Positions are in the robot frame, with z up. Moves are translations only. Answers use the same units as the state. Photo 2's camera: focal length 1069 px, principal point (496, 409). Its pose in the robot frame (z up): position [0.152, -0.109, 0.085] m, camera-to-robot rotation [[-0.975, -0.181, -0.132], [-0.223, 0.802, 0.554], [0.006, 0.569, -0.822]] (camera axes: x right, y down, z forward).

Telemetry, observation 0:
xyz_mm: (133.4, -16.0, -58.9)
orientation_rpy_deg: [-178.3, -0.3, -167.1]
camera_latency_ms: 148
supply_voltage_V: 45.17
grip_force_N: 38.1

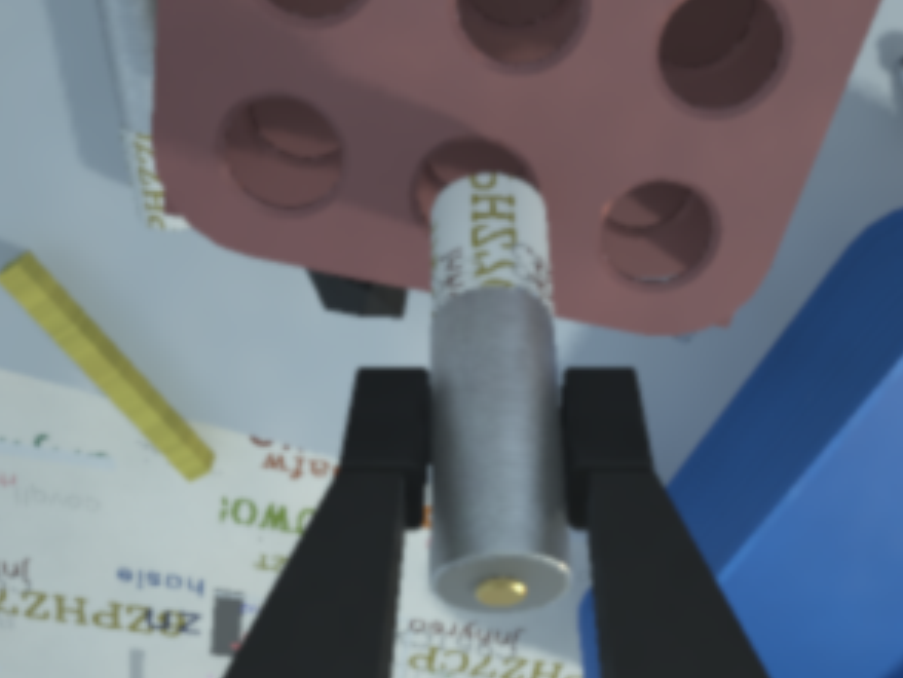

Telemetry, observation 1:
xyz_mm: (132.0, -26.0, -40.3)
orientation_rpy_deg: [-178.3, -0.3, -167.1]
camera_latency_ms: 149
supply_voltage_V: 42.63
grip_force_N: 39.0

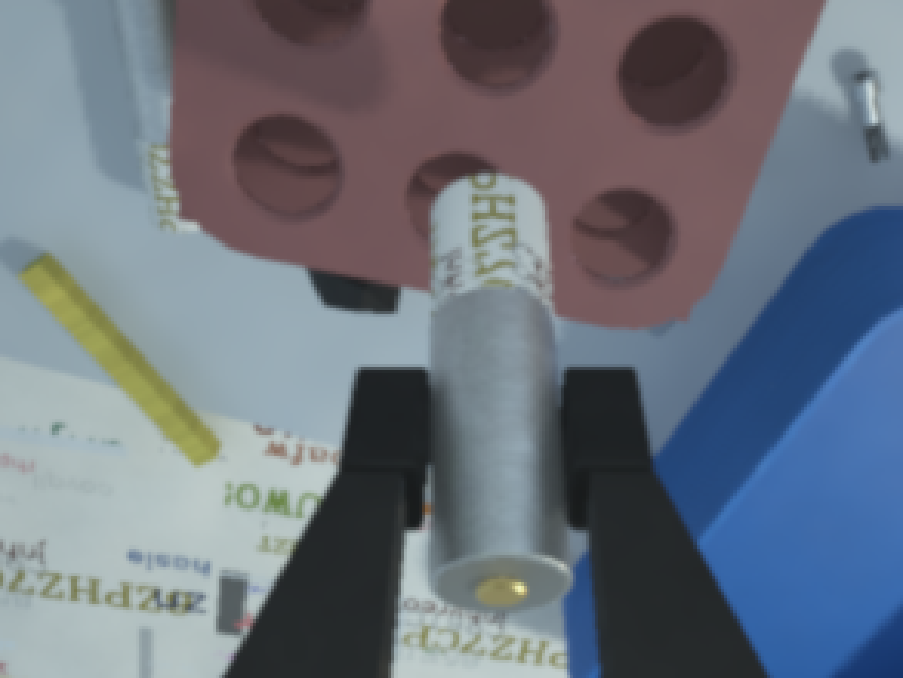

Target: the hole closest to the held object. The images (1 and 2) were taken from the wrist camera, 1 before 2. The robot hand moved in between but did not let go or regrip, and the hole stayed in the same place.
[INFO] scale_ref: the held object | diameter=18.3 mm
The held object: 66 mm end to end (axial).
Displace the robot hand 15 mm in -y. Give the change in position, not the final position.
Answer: (0.0, -15.0, 0.0)

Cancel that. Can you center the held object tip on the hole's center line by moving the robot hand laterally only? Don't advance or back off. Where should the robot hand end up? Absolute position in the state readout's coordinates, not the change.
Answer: (135.8, -16.3, -40.3)

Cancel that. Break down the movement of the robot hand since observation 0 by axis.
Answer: (-1.4, -10.0, 18.6)
